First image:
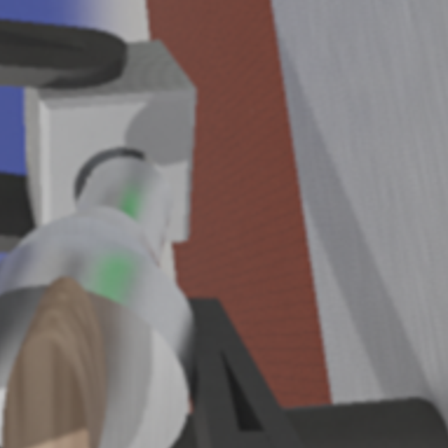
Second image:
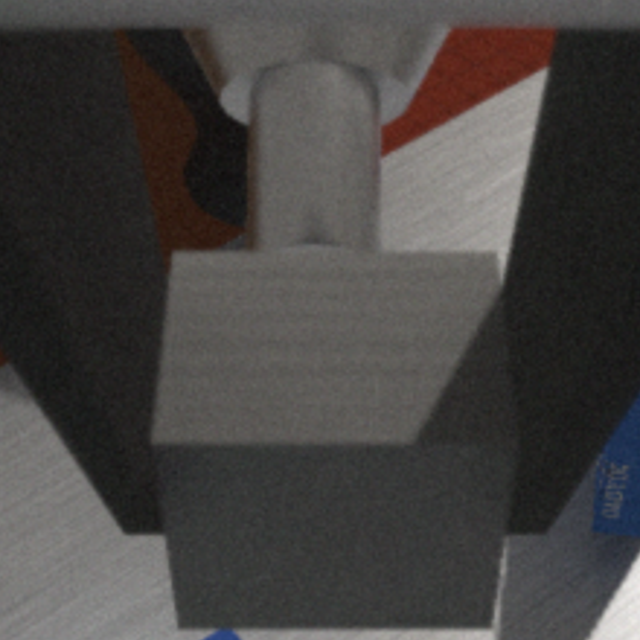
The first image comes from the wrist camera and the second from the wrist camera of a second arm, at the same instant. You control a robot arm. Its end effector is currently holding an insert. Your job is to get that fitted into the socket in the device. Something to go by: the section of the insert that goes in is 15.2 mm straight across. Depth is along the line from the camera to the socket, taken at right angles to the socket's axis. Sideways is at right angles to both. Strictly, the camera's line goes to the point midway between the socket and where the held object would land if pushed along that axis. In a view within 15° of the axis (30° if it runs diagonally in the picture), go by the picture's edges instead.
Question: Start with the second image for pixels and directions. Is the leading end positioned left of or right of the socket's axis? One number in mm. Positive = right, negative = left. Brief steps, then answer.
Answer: Leading end at (313, 275), socket at (353, 342)
Gap along the axis ≈ 10.4 mm
Pushed straight in, it lands at (312, 340)
Its miss has a component of 40.4 px left
Scale that way ≈ 9.43 px/mm
Offset = 40.4 / 9.43 = 4.3 mm
Answer: -4.3

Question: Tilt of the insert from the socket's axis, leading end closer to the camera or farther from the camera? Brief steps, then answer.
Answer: Leading end at (313, 275)
30 mm back along its center line: (315, 44)
If it were straight, that would be at (316, 114)
The difference has a component of 80.4 px closer to the camera
At about 7.12 px/mm, that's 80.4 / 7.12 = 11.3 mm
Its back end leans asin(11.3 / 30) = 22° that way, so its leading end points farther from the camera
Answer: Farther
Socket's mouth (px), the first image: (117, 186)
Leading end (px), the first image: (129, 194)
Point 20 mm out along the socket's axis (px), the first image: (143, 247)
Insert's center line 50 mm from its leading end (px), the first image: (61, 402)
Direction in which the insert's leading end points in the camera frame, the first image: [0.21, -0.37, 0.90]
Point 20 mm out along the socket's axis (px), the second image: (351, 221)
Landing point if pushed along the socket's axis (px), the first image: (116, 166)
